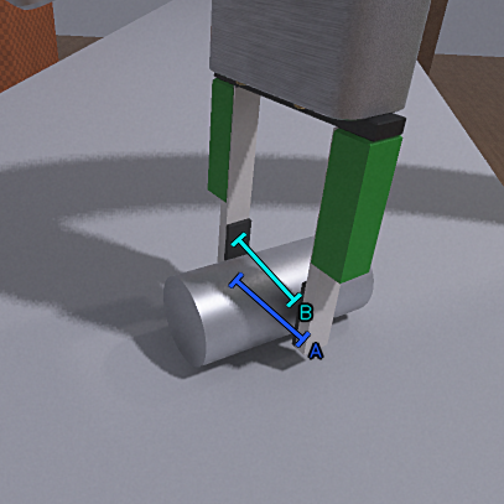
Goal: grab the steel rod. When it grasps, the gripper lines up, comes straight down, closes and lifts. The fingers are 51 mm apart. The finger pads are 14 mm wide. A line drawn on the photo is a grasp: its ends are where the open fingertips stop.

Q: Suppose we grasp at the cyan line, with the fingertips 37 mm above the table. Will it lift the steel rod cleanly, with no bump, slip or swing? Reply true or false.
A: false
